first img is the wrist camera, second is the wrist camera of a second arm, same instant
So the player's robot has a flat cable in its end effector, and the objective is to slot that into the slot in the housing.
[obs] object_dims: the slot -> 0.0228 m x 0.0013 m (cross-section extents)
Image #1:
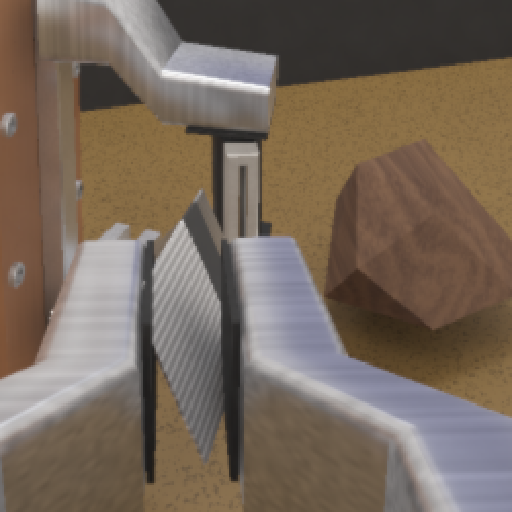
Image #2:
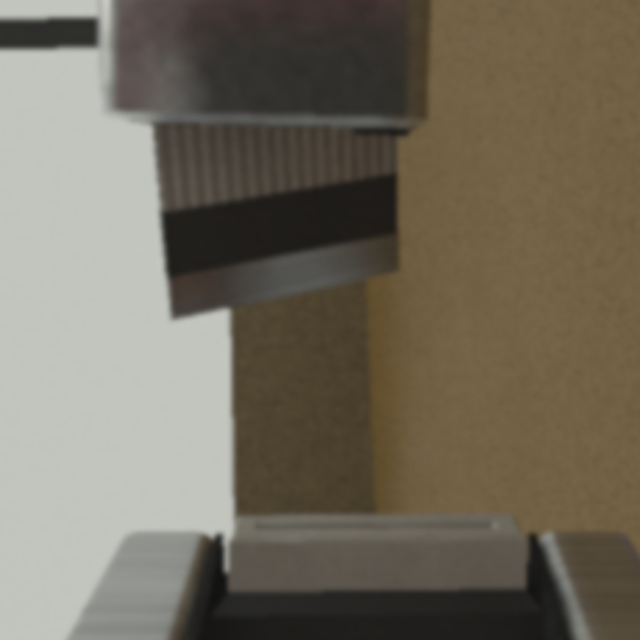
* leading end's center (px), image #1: [228, 251]
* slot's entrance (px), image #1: [242, 219]
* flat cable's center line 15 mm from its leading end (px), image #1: [202, 308]
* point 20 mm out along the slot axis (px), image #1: [254, 282]
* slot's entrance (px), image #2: [376, 524]
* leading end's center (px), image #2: [289, 293]
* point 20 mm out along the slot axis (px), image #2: [375, 319]
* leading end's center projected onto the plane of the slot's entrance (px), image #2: [290, 543]
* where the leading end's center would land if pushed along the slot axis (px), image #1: [218, 182]
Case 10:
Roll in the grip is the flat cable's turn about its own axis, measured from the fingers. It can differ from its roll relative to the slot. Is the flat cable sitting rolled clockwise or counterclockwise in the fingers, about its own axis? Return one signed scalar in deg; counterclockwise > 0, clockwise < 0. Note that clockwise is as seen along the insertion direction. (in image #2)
24
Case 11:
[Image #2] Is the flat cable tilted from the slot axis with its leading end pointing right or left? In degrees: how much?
1° right
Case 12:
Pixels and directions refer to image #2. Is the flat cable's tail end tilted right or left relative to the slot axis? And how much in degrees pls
1° left
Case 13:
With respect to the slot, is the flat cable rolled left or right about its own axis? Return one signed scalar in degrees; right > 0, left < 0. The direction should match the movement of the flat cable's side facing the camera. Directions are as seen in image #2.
24
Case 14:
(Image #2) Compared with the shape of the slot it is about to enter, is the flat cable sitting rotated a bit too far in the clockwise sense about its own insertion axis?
No
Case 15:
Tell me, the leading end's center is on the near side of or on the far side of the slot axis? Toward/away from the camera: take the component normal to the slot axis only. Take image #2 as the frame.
near side
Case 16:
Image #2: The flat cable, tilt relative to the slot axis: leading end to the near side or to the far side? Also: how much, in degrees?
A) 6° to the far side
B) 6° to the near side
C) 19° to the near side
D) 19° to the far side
D
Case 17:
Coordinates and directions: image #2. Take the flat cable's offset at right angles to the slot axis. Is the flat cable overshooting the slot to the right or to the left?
left
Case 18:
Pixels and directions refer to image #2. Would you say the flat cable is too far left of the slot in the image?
Yes
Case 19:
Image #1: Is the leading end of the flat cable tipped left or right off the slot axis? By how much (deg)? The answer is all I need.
18° right
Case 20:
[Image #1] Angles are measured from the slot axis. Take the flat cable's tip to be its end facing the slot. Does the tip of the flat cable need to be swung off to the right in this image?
No.
